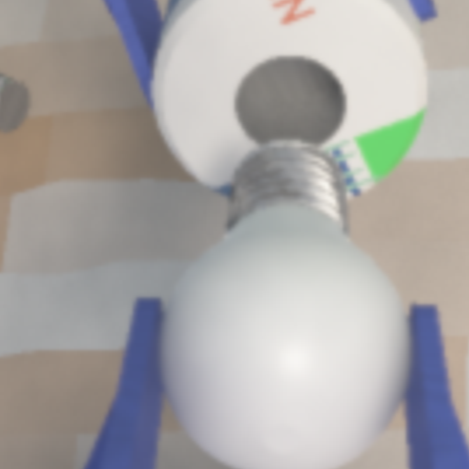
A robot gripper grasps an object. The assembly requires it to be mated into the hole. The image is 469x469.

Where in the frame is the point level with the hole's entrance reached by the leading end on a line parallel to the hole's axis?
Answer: (290, 105)

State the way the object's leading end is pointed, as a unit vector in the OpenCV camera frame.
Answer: [0.04, -0.62, 0.78]

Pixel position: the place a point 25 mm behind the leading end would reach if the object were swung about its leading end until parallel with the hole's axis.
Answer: (286, 295)

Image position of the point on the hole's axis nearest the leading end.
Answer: (288, 187)

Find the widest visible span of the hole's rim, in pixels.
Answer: 112

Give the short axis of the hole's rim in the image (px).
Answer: 98

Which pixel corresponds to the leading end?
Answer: (288, 187)

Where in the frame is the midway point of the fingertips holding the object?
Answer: (285, 327)

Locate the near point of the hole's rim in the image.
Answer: (291, 55)

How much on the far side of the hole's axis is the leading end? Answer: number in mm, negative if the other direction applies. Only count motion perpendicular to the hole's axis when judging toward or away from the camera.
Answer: 0

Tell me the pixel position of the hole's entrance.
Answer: (290, 105)

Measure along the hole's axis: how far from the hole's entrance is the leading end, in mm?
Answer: 23 mm

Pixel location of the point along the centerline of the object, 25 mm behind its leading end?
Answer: (286, 295)

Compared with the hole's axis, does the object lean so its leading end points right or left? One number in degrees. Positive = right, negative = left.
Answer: 0

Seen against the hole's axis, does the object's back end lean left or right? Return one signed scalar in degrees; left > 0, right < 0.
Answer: 0

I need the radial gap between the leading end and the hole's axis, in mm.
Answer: 0
